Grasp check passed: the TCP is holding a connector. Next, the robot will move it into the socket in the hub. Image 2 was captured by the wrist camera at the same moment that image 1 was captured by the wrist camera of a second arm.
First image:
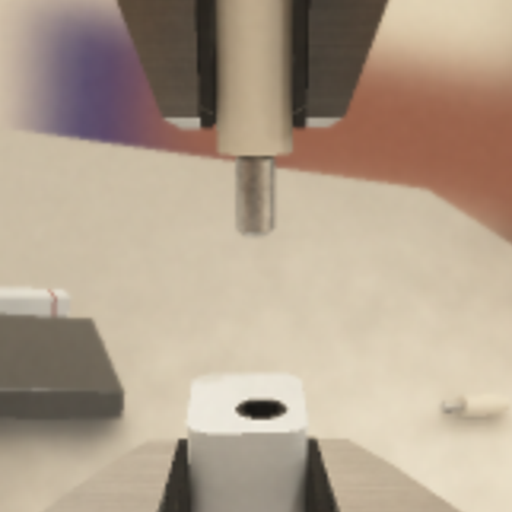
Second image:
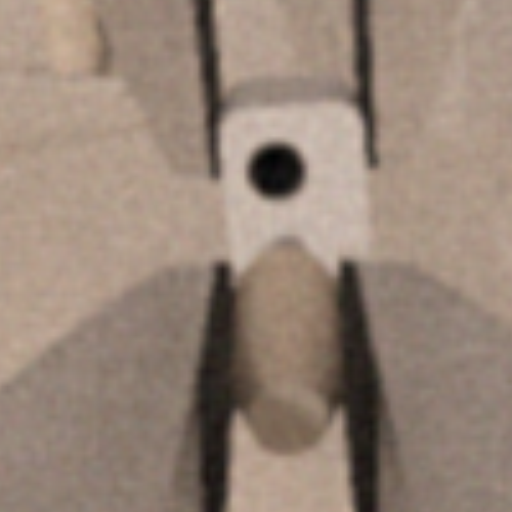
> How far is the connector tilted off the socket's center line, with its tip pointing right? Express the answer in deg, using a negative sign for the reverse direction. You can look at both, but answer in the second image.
0.1

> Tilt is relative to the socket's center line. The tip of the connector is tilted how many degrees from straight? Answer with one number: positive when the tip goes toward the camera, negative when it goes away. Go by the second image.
+2.3°

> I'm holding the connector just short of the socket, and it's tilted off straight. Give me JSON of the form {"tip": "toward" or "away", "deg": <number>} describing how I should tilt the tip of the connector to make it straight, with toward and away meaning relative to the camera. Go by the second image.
{"tip": "away", "deg": 2.3}

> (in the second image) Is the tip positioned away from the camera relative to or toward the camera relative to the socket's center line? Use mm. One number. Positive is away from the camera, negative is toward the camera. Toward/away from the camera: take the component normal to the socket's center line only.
2.8

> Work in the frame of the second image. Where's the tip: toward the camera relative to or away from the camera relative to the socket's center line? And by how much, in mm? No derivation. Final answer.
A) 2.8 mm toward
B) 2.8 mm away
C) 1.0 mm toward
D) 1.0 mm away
B
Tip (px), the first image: (255, 234)
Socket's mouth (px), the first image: (261, 409)
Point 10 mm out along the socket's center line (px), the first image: (261, 345)
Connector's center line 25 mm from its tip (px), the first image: (254, 36)
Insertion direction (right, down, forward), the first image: [0.01, 0.89, 0.45]
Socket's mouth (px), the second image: (276, 171)
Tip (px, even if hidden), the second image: (285, 256)
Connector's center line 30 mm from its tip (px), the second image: (287, 376)
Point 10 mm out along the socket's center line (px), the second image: (276, 193)
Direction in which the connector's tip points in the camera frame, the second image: [-0.02, -0.35, 0.94]
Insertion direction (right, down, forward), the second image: [-0.02, -0.31, 0.95]
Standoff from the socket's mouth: 25.4 mm
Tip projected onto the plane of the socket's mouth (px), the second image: (284, 193)
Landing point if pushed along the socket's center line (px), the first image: (256, 401)
